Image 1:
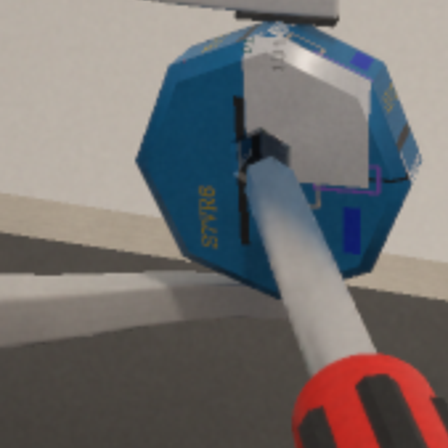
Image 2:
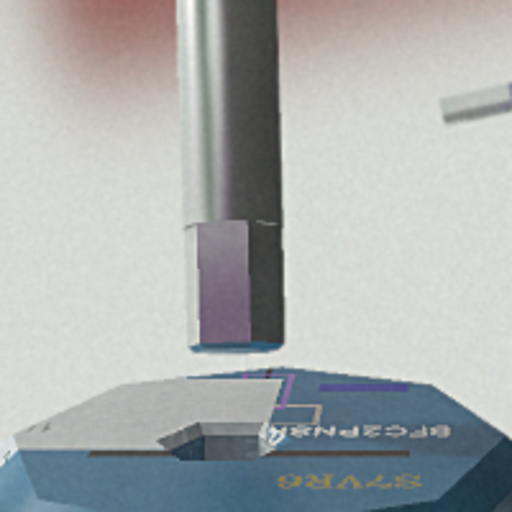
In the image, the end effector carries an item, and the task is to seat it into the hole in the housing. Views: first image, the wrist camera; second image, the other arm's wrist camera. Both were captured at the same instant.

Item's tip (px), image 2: (236, 351)
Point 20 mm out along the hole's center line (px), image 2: (212, 192)
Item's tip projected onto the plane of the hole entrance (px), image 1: (278, 167)
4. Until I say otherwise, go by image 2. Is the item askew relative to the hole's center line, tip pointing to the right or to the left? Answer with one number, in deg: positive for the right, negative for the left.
-1
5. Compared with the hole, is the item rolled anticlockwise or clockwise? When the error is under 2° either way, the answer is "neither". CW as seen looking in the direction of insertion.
Clockwise
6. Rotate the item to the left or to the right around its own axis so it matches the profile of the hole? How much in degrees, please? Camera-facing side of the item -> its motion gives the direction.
Right, 7°
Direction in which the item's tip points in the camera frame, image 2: [0.03, 1.00, -0.03]
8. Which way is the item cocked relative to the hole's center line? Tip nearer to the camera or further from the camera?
Nearer
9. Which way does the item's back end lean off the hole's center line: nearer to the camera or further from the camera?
Further
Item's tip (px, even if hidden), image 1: (269, 180)
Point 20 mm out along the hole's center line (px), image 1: (230, 201)
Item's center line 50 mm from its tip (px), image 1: (315, 296)
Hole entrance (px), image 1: (261, 160)
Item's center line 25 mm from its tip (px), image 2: (228, 46)
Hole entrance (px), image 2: (224, 440)
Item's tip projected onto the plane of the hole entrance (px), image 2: (239, 429)
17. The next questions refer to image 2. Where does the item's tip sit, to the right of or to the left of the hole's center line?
Right
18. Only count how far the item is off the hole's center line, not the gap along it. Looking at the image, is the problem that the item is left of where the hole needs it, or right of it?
It's right of it.
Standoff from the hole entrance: 6.7 mm
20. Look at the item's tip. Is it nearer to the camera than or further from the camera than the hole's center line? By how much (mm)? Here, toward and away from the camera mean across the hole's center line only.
Further, 2.6 mm
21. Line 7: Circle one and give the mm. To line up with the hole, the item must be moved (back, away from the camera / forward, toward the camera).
Forward, toward the camera, 2.6 mm
